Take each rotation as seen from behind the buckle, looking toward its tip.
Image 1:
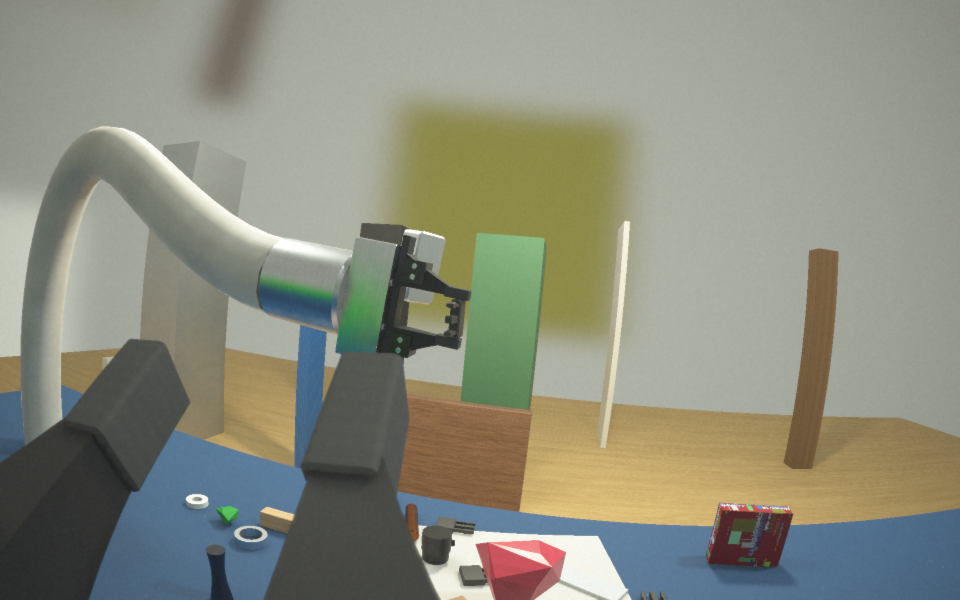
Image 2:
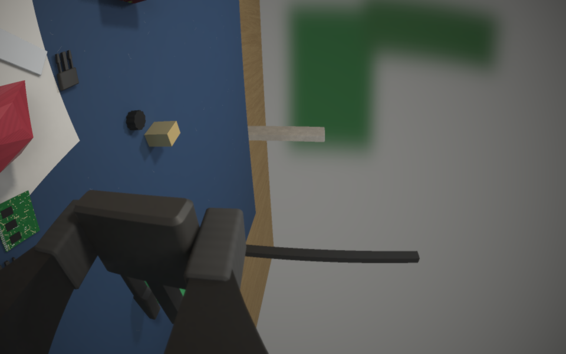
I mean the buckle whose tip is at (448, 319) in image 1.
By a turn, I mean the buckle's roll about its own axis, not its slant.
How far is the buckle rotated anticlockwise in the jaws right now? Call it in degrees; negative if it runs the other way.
-7

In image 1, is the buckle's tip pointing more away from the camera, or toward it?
toward

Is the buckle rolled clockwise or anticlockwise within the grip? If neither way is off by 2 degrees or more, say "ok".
clockwise
